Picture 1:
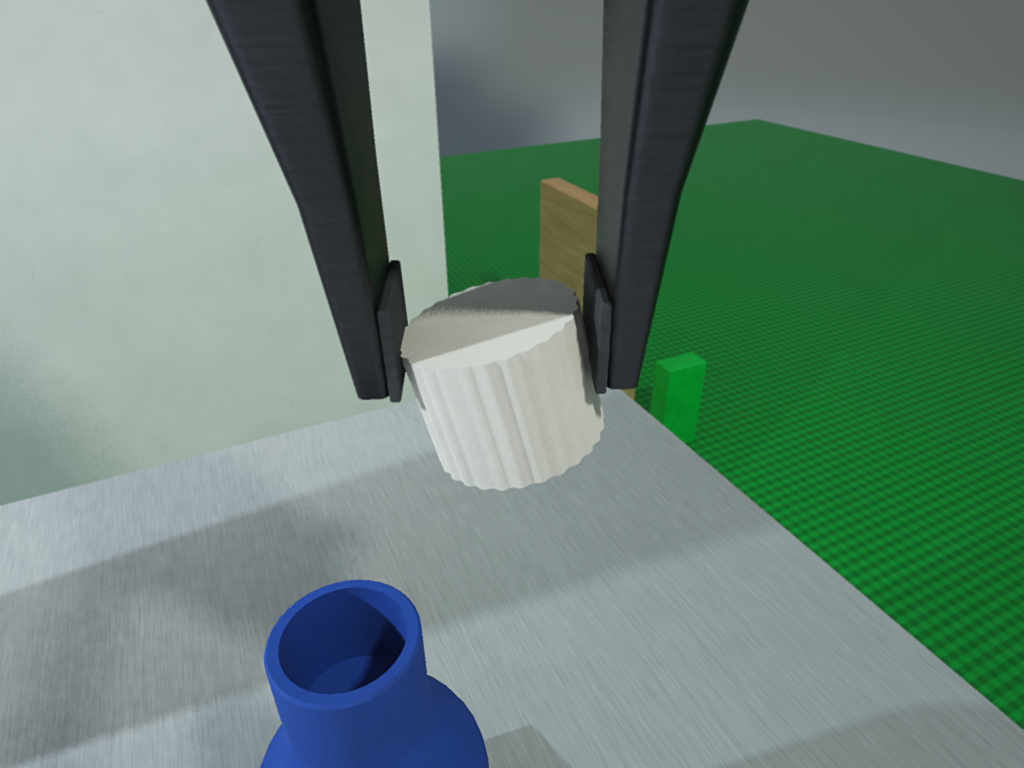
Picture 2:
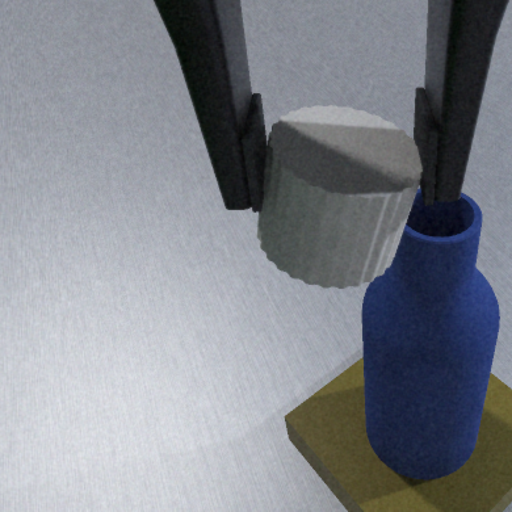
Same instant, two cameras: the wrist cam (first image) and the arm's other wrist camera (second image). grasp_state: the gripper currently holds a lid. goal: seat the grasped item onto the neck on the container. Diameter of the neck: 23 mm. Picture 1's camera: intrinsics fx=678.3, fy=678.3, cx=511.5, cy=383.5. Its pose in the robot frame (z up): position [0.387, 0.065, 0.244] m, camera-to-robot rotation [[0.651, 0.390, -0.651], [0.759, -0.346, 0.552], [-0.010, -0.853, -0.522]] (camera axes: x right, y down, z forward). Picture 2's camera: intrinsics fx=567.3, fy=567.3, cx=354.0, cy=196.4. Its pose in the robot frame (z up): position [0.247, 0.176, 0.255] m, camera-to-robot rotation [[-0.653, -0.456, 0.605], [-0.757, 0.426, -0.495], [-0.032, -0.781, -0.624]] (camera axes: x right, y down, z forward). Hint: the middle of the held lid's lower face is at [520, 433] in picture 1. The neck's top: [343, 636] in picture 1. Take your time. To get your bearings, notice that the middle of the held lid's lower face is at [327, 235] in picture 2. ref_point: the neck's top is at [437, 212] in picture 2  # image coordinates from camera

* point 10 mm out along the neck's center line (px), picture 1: [334, 590]
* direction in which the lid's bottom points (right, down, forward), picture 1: [0.24, 0.83, 0.51]
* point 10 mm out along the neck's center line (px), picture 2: [440, 181]
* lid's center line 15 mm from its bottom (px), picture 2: [340, 177]
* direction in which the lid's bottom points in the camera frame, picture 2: [-0.20, 0.77, 0.61]
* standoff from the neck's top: 17.6 mm
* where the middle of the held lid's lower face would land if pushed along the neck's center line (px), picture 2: [332, 293]
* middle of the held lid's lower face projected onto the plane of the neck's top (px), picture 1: [520, 511]

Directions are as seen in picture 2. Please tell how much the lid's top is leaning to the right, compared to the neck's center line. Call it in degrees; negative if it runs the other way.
+13.3

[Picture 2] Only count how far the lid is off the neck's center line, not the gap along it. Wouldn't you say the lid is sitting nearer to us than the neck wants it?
Yes

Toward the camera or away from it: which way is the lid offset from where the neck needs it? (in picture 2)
Toward
